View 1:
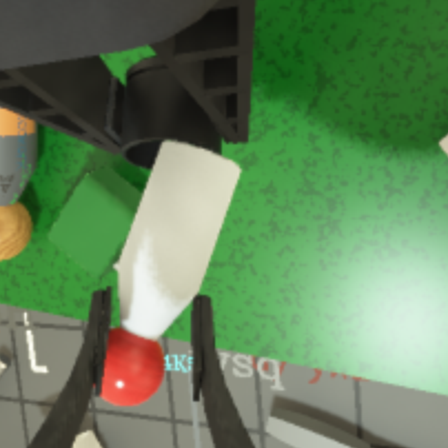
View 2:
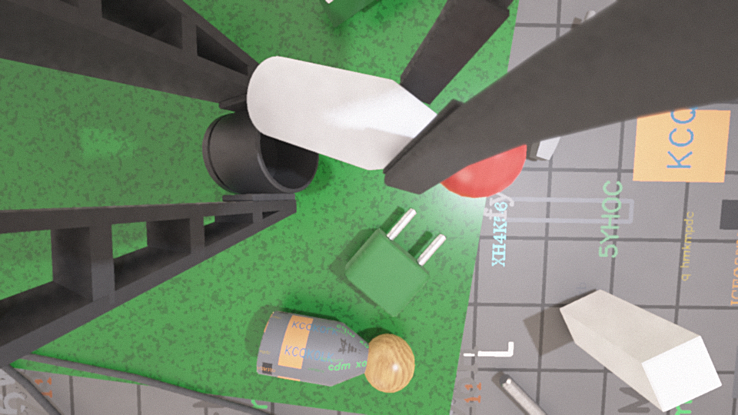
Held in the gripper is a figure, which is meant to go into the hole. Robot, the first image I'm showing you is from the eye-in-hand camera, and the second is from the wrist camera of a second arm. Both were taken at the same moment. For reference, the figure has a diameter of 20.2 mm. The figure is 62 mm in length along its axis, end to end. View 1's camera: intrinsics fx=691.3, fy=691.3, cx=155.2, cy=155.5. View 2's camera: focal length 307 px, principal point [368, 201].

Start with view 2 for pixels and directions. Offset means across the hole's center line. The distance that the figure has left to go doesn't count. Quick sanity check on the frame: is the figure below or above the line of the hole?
Above
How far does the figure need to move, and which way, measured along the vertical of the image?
14.1 mm toward the bottom
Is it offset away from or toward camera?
Toward
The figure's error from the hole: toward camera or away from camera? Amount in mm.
Toward camera, 5.3 mm.
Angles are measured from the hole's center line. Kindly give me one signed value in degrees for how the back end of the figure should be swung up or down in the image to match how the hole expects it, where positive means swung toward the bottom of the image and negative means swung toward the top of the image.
-20.7°
